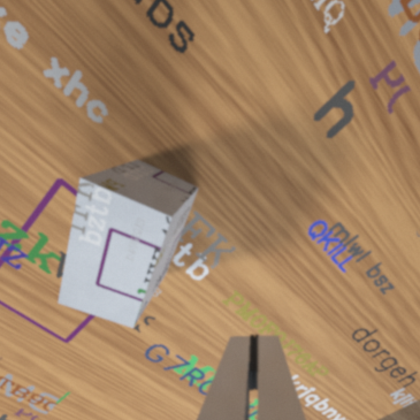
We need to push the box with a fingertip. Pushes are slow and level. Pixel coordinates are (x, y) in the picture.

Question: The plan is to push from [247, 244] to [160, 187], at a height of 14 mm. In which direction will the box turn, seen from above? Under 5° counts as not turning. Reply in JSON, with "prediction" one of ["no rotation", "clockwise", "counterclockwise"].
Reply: {"prediction": "counterclockwise"}
